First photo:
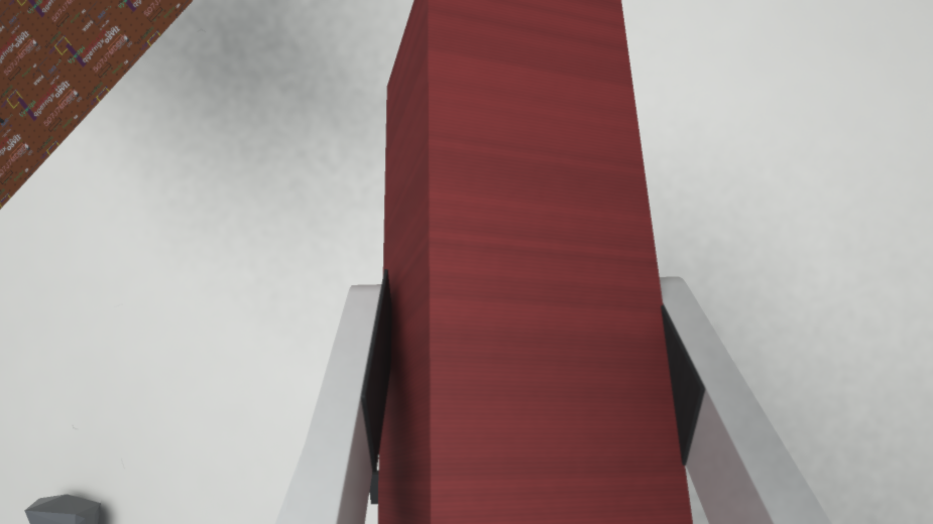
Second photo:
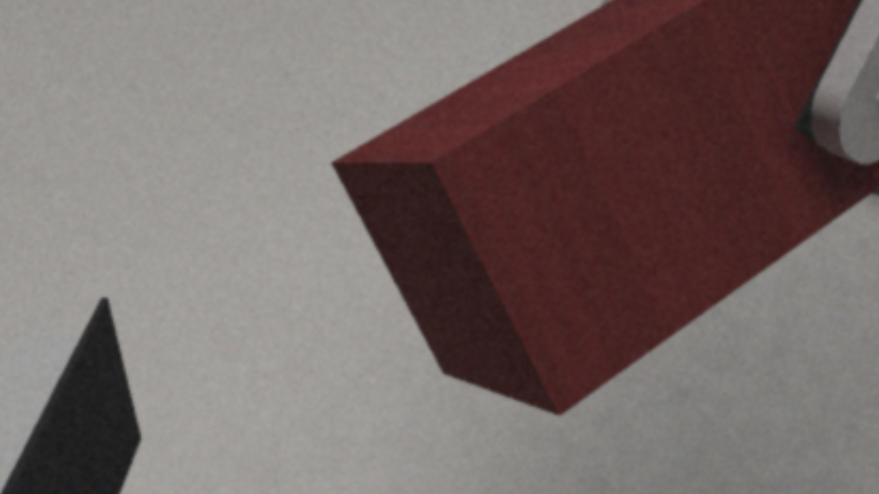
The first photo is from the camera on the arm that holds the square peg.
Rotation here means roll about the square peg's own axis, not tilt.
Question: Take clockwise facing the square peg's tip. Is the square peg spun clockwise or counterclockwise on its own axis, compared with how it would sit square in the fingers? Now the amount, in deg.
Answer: 18° counterclockwise

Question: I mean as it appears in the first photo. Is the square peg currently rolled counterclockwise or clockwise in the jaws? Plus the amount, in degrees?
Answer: 18° clockwise

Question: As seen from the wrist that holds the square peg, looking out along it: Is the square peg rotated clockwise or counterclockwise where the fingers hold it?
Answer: Clockwise

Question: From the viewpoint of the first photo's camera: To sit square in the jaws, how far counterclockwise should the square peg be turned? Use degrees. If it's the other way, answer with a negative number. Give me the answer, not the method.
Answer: 18

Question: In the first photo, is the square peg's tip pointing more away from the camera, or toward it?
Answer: Away
